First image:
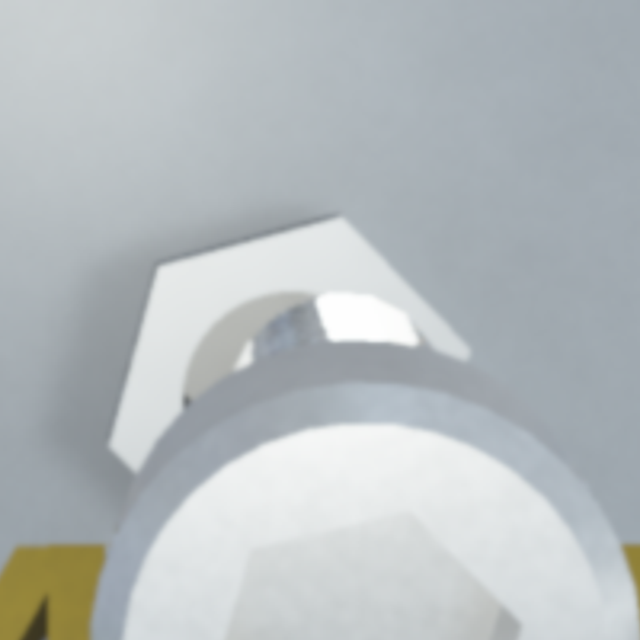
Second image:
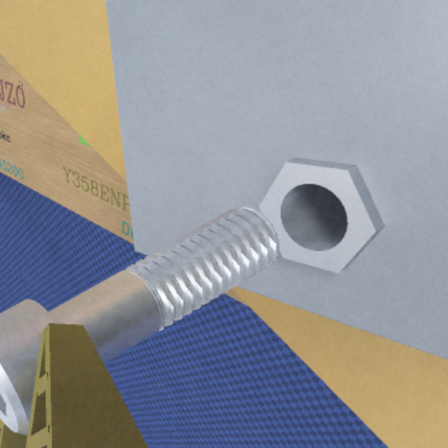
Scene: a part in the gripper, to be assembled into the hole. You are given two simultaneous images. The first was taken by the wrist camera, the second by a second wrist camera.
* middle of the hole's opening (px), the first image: (289, 398)
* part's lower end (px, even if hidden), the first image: (338, 400)
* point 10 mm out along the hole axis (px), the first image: (302, 419)
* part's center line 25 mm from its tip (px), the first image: (344, 466)
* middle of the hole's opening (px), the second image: (312, 218)
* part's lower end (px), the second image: (252, 236)
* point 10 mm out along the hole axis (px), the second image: (283, 234)
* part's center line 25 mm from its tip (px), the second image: (165, 286)
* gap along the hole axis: 19.0 mm
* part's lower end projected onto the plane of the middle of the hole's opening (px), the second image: (309, 204)
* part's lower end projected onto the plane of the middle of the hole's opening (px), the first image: (310, 360)

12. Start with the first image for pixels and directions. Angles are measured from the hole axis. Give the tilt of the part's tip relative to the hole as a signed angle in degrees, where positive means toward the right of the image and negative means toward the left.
+6°

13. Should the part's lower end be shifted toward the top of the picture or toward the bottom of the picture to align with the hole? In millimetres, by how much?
down, 3.0 mm

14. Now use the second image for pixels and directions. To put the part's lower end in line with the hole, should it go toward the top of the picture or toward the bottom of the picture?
down

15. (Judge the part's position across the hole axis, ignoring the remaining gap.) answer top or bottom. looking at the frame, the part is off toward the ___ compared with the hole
top

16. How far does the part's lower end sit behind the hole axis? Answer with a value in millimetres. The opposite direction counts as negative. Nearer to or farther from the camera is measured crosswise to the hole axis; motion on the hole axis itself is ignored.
-1.3

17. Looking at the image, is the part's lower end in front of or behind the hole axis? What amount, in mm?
in front, 1.3 mm
